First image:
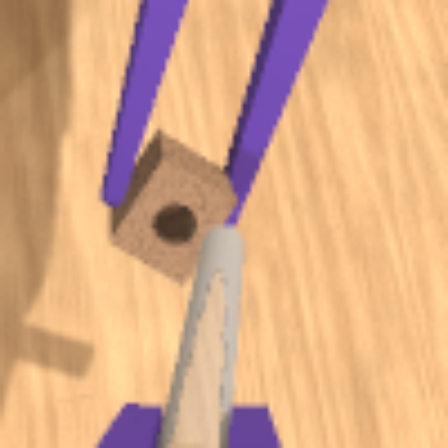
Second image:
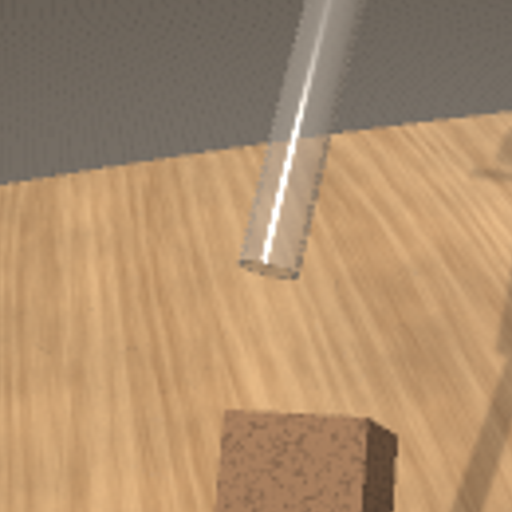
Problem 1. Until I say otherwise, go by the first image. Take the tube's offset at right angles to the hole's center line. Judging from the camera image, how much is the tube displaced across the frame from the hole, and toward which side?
9 mm toward the right
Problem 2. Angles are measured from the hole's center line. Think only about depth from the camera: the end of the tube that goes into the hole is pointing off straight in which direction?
Away from the camera
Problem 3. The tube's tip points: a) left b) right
b
